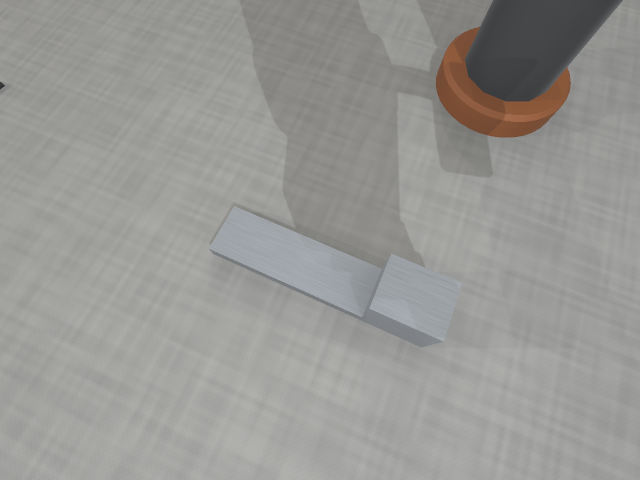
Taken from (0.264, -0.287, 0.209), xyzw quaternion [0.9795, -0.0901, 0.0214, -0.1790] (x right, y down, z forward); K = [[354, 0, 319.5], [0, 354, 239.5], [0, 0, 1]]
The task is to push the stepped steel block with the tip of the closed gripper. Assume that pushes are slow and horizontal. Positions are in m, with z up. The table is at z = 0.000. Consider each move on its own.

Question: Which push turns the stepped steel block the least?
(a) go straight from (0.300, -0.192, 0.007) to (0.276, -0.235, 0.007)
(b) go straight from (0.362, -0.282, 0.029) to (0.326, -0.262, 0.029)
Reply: (b)

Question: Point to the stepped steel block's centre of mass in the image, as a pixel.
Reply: (357, 284)

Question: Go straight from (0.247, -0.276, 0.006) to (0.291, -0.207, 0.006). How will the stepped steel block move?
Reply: It slides, and turns clockwise by about 50° (seen from above).

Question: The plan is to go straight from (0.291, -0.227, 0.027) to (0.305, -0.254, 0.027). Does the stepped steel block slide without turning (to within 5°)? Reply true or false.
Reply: true

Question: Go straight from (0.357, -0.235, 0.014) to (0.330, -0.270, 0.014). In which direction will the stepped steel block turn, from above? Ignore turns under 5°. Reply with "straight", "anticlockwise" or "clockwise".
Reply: clockwise

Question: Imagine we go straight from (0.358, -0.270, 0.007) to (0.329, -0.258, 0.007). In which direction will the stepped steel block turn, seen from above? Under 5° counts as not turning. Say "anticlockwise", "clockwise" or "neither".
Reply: neither

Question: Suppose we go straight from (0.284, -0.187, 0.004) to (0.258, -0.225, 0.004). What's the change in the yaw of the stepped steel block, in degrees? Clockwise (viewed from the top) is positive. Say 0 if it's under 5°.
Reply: -25

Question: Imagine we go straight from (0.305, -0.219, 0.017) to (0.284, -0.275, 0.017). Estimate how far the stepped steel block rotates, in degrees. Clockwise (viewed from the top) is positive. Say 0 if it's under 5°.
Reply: 0
